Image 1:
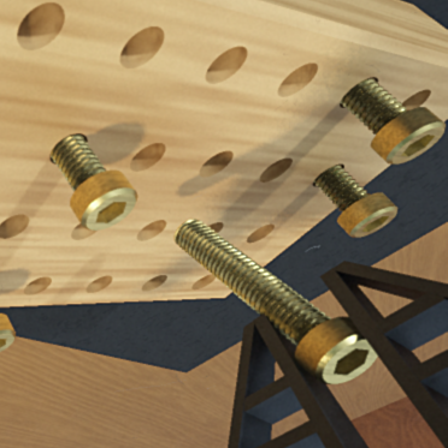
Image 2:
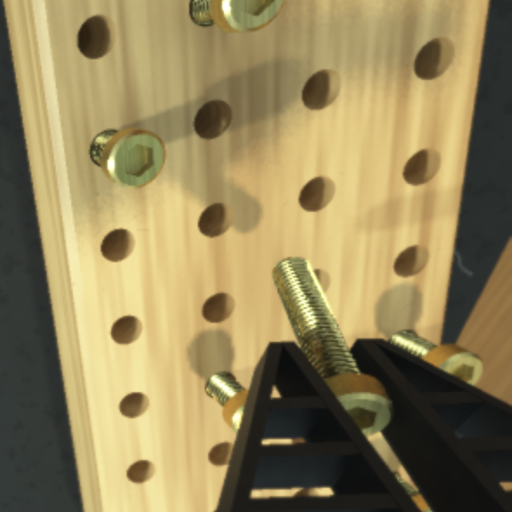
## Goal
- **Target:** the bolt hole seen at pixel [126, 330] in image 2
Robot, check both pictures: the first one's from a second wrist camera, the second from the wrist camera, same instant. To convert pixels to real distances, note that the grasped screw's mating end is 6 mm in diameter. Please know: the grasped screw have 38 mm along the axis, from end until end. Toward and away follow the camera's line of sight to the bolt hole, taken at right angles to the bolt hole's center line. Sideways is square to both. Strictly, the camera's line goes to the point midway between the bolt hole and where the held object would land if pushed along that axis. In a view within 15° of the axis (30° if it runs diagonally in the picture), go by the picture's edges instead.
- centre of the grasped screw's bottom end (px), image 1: (187, 232)
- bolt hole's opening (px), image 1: (226, 65)
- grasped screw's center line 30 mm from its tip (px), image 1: (306, 326)
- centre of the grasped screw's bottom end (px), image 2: (289, 269)
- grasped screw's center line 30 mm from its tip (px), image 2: (337, 379)
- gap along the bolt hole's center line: 11 mm
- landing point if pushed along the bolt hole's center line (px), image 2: (257, 252)
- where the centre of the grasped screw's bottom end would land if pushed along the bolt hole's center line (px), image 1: (157, 191)
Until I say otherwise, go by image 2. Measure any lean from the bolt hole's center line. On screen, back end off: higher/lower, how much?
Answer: Lower, 21°
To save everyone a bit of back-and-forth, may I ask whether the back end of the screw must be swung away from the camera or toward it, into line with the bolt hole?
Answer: Away
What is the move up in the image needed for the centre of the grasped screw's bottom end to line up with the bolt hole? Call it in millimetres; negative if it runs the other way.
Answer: -27
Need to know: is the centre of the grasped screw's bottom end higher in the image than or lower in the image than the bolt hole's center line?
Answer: higher
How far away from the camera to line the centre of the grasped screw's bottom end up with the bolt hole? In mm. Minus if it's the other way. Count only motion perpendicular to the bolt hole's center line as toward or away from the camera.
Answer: -10
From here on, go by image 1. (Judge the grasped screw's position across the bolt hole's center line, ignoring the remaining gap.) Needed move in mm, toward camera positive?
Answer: 20 mm
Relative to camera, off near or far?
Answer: Far
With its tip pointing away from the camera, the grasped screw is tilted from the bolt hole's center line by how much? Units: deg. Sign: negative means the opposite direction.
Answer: 18
